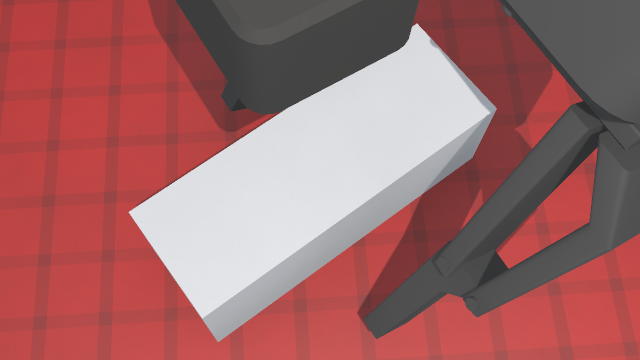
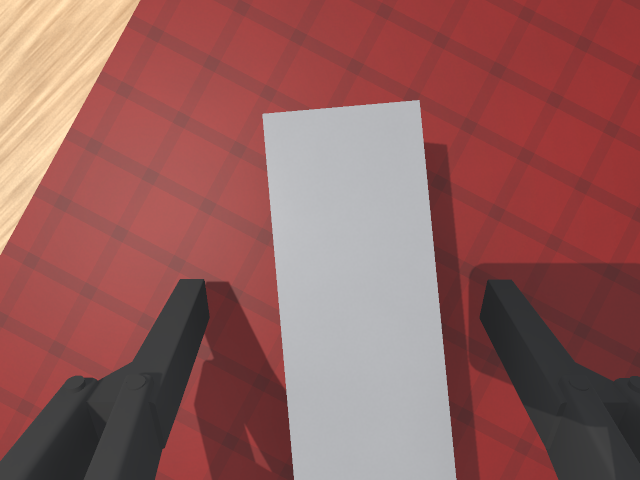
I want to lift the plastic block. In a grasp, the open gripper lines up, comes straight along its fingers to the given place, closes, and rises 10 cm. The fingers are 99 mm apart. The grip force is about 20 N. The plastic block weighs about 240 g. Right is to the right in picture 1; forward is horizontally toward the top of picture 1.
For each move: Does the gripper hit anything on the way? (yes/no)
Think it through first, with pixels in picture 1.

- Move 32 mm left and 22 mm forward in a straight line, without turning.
Path of the gripper's tip: (309, 203) to (231, 153)
Height above the table: 12 mm to 12 mm
After 30 mm, a finger hits the plastic block at (297, 273).
Answer: yes
